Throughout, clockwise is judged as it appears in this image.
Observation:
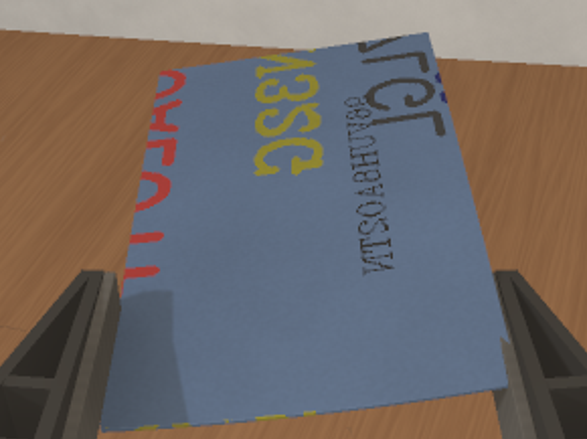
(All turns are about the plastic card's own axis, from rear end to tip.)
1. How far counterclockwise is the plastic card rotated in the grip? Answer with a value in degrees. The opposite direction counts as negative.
9

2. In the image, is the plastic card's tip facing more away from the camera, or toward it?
away
